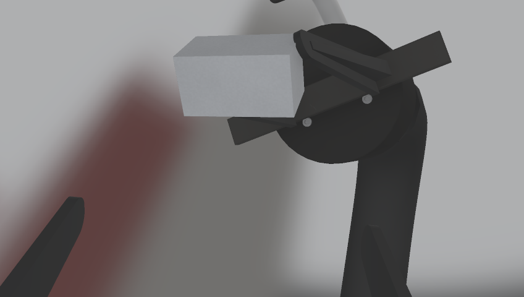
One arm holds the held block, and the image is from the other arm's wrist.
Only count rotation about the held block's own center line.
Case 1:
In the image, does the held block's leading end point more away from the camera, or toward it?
Toward
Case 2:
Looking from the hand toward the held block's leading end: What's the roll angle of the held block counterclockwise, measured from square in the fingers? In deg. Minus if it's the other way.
23
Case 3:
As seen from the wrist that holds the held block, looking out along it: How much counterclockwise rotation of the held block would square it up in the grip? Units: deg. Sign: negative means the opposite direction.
-23
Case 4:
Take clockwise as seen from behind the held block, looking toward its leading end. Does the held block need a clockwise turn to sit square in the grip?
Yes
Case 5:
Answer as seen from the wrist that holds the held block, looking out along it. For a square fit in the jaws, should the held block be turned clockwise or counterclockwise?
Clockwise
